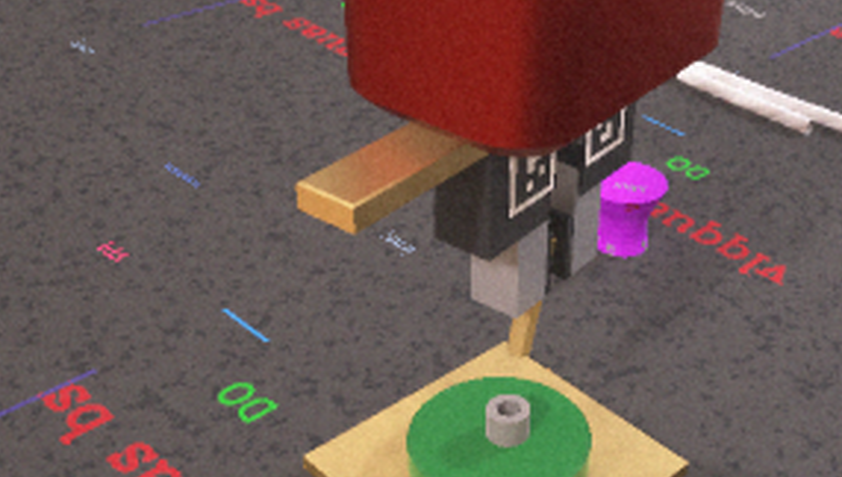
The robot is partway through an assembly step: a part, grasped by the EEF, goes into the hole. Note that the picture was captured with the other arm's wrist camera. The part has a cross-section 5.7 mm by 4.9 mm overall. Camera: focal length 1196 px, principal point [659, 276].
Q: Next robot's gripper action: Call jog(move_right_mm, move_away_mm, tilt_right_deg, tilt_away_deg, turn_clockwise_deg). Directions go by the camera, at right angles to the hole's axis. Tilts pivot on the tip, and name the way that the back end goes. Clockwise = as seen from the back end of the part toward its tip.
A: jog(-1.8, 1.9, -9, -3, -3)
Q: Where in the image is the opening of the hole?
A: [508, 408]
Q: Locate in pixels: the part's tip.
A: [518, 351]
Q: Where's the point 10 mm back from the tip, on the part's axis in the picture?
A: [525, 316]
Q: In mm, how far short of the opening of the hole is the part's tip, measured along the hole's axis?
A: 19.6 mm
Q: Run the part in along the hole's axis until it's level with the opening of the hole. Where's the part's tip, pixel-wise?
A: [515, 413]
